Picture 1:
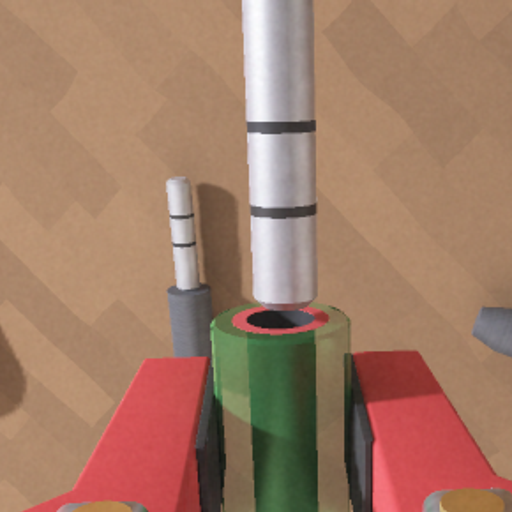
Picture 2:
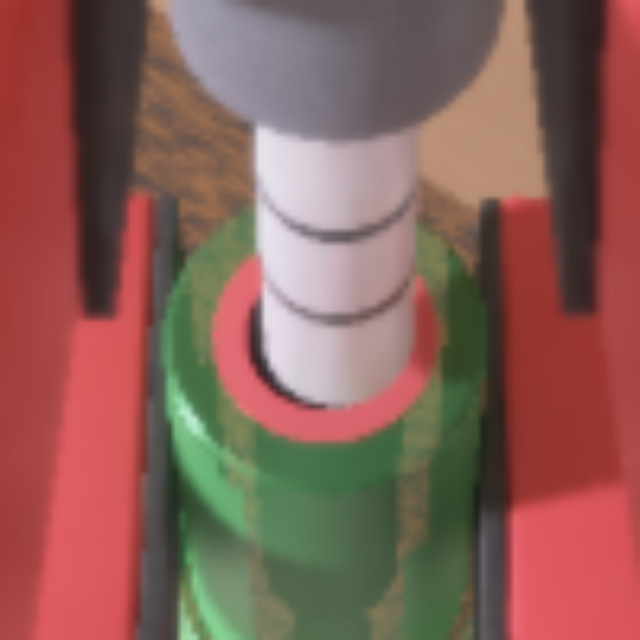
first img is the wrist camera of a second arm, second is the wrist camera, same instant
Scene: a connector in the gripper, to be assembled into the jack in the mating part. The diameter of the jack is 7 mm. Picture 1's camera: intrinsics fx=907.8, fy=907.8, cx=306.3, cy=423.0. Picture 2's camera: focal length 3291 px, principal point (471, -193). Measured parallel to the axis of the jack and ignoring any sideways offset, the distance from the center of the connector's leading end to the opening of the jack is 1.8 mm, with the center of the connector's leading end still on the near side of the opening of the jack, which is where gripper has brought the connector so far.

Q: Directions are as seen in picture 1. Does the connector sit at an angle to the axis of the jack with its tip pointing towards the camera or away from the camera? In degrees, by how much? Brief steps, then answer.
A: If it were straight, the connector would be seen about 74° from end-on
It's seen about 76° from end-on
Its back end leans 76 - 74 = 2° away from the camera, so its tip points towards the camera
=> towards, 2 degrees
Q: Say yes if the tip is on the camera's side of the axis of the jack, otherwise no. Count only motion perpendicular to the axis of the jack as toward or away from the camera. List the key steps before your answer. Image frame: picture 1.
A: Picture 1: tip at (286, 305), jack at (280, 319)
Picture 2: tip at (338, 346), jack at (325, 335)
Let g be the gap along the axis, d the offset away from picture 1's camera, and s the offset to the right in picture 1
s ≈ 0.6 mm
In picture 1 it looks 1.3 mm out along the axis: 0.96 g + 0.29 d = 1.3
In picture 2 it looks -0.5 mm out along the axis: 0.37 g + 0.93 d - 0.03 s = -0.5
Solving: g = 1.7 mm, d = -1.2 mm
=> yes
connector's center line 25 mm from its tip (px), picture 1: (278, 32)
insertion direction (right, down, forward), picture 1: [0.02, 0.92, 0.40]
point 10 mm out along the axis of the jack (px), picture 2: (323, 242)
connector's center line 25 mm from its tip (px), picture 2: (337, 62)
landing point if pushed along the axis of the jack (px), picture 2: (338, 361)
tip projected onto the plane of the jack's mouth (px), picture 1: (286, 322)
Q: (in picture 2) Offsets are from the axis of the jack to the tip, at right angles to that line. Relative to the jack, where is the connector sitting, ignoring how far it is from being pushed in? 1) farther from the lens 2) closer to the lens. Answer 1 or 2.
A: 2
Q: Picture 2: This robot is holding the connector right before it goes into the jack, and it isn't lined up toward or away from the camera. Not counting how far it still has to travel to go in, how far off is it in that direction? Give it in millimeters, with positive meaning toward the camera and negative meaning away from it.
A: +1.2 mm
